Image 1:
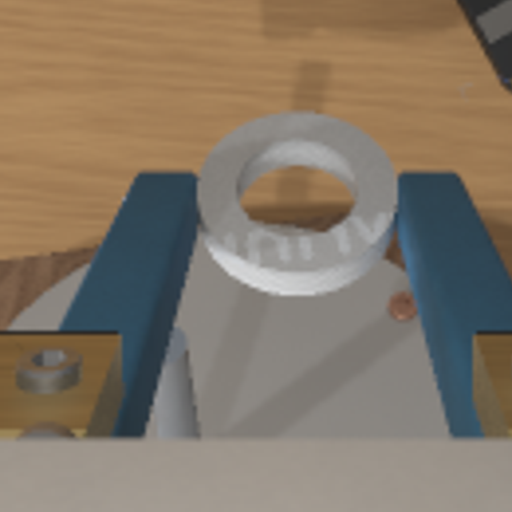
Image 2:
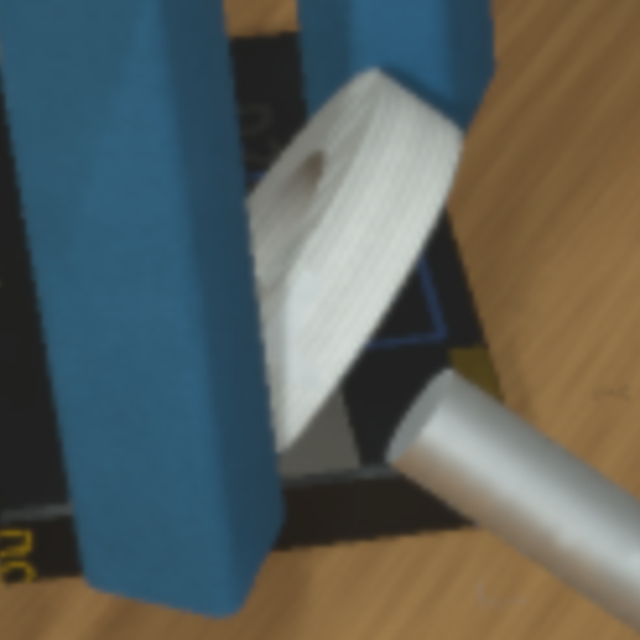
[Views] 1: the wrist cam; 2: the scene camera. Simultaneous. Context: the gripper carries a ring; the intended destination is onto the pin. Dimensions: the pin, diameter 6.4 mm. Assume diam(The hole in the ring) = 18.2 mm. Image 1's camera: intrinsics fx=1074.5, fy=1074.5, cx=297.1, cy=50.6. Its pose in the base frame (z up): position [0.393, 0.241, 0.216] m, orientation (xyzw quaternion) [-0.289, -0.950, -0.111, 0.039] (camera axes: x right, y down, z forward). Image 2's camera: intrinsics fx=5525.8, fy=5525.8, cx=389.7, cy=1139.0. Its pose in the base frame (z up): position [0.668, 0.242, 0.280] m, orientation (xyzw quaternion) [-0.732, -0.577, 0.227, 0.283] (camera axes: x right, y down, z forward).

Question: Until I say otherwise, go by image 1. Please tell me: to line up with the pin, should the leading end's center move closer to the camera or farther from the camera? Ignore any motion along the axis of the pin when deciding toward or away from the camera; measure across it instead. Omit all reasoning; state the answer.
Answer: closer

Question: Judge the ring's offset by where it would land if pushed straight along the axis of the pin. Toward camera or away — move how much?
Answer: 19 mm toward the camera.

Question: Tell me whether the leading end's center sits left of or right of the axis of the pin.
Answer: right

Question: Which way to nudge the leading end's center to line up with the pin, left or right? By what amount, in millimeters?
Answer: 21 mm left

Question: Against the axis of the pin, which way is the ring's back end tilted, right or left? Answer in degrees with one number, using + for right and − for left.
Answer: 0
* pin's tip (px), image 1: [163, 344]
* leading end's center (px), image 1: [297, 212]
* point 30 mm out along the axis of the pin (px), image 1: [142, 215]
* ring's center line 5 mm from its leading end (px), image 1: [297, 191]
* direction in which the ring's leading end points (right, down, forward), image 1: [0.00, 0.71, 0.70]
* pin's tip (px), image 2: [419, 415]
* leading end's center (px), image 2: [322, 330]
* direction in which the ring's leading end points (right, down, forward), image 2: [0.81, 0.52, 0.26]
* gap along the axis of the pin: 2 mm
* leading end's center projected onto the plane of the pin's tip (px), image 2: [354, 351]
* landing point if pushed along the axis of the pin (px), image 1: [297, 221]

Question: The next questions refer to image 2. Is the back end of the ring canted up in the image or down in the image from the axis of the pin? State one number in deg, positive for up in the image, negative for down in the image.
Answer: 0

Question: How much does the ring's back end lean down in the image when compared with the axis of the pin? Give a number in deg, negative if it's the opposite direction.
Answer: 0
